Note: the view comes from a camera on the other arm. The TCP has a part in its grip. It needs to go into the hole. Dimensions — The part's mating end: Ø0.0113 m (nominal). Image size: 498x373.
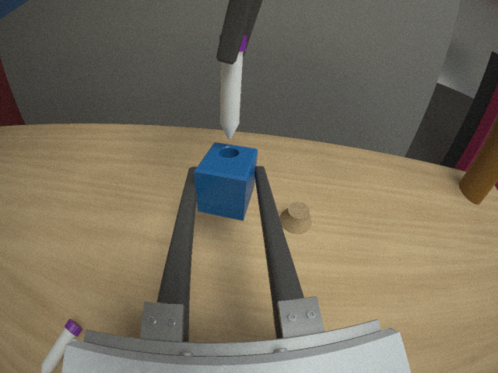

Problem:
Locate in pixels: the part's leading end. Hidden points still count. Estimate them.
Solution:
[229, 137]
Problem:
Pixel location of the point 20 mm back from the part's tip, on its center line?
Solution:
[230, 107]
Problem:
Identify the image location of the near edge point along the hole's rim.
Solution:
[228, 157]
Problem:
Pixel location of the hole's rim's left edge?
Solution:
[218, 151]
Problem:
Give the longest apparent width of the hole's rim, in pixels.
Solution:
20
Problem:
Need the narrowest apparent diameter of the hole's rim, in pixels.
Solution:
10
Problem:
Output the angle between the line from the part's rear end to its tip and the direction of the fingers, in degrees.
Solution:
12
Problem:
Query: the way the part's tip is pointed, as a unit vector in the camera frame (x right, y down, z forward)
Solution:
[-0.06, 0.78, 0.63]
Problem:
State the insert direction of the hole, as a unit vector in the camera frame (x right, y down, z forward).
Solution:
[-0.07, 0.78, 0.63]
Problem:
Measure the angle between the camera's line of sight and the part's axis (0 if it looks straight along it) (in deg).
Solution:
63
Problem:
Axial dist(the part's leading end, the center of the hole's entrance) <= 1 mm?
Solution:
no
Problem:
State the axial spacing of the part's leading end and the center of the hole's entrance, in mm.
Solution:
10.7
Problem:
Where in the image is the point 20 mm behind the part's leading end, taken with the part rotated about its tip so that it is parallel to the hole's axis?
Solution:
[230, 107]
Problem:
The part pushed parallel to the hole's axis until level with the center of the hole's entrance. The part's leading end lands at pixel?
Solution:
[228, 152]
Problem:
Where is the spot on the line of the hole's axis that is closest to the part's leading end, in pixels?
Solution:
[229, 137]
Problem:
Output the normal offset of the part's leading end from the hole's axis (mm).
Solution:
0.6
